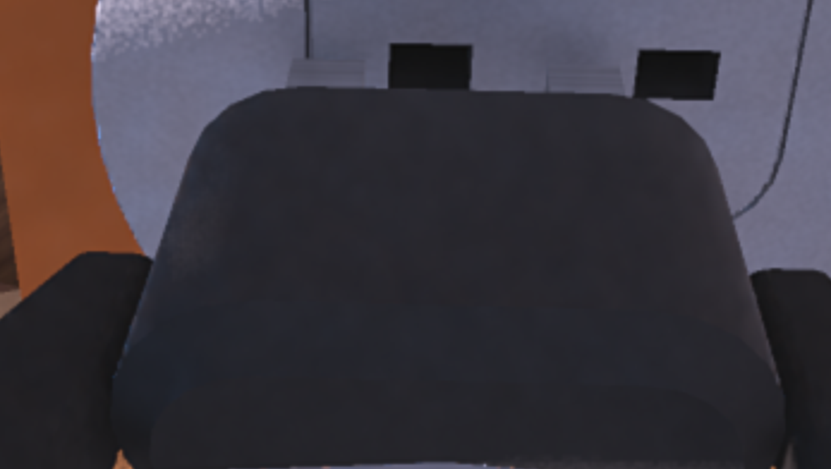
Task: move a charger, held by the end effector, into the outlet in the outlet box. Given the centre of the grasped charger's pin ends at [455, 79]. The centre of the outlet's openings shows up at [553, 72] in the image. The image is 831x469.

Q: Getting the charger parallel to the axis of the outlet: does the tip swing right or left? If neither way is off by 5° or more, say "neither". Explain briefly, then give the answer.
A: Tip at [455, 79]
30 mm back along its center line: [450, 294]
If it were straight, that would be at [467, 293]
The difference has a component of 17.0 px left
At about 14.66 px/mm, that's 17.0 / 14.66 = 1.2 mm
Its tail end leans asin(1.2 / 30) = 2° that way, so its tip points right
Final answer: neither

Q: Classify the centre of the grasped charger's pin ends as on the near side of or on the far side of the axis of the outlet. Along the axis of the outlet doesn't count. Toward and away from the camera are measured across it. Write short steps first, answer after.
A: Tip at [455, 79], outlet at [553, 72]
Gap along the axis ≈ 1.9 mm
Pushed straight in, it lands at [455, 69]
Its miss has a component of 14.5 px to the near side
Scale that way ≈ 9.86 px/mm
Offset = 14.5 / 9.86 = 1.5 mm
Final answer: near side

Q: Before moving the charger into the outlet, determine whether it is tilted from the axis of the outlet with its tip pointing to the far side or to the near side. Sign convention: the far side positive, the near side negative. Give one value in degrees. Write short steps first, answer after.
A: If it were straight, the charger would be seen about 29° from end-on
It's seen about 29° from end-on
Its tail end leans 29 - 29 = 0°
Final answer: 0
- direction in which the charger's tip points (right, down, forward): [0.01, -0.50, 0.87]
